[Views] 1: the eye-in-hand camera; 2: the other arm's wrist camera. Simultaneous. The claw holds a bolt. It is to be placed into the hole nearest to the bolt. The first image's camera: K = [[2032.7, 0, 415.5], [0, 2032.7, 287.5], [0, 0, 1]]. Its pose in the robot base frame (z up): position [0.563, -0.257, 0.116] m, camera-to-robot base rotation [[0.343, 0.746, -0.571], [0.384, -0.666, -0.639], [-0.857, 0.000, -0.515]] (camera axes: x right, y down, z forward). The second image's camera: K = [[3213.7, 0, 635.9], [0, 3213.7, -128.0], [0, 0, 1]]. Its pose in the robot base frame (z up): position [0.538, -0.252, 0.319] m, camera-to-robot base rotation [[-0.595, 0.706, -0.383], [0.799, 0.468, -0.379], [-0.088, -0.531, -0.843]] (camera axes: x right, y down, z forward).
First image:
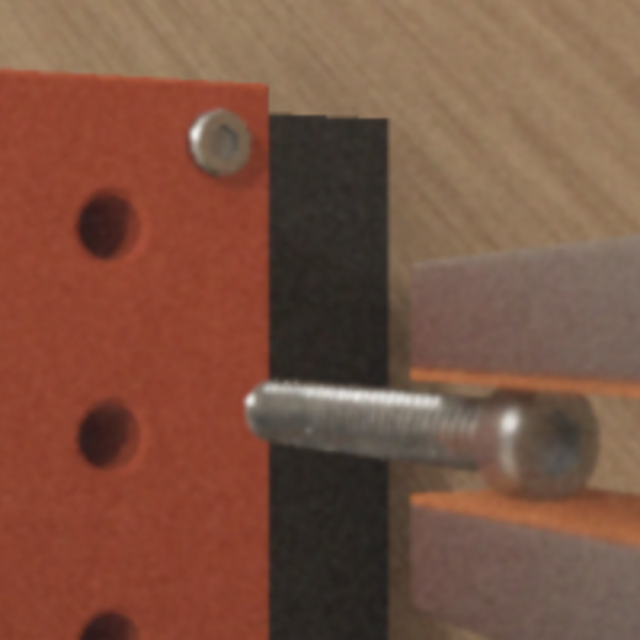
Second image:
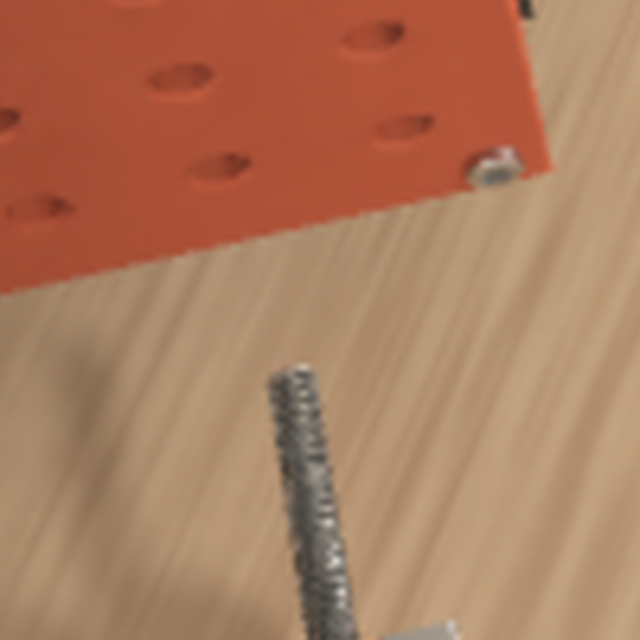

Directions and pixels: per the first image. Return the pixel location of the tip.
(271, 410)
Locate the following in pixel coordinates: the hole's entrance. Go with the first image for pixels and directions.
(112, 437)
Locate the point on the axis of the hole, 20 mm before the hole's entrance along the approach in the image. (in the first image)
(214, 454)
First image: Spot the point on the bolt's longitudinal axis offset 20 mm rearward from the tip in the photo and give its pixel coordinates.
(408, 426)
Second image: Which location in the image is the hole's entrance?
(220, 173)
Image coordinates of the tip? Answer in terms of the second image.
(291, 377)
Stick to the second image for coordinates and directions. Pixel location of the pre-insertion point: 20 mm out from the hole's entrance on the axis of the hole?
(248, 362)
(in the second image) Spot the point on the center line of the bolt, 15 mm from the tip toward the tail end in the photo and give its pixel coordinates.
(315, 528)
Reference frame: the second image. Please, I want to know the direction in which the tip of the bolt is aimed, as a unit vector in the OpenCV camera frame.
[-0.20, -0.83, 0.52]
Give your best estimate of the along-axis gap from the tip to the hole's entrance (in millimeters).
20
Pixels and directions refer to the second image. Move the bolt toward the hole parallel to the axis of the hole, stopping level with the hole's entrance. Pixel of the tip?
(262, 189)
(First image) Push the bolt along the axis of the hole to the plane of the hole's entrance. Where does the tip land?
(166, 398)
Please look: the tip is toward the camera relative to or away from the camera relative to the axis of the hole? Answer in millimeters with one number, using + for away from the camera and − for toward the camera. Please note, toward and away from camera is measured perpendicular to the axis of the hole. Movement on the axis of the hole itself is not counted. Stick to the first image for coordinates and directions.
4
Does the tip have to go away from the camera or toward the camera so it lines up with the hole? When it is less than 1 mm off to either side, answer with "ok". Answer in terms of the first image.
toward
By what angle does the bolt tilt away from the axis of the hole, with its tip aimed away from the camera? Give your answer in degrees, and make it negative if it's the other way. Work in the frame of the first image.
-1.2
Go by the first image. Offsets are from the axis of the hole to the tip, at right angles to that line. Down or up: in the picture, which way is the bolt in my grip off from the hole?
up
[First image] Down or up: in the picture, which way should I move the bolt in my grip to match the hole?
down
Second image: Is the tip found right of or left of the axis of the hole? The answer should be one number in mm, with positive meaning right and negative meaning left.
4
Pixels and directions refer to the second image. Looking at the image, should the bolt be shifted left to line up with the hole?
Yes
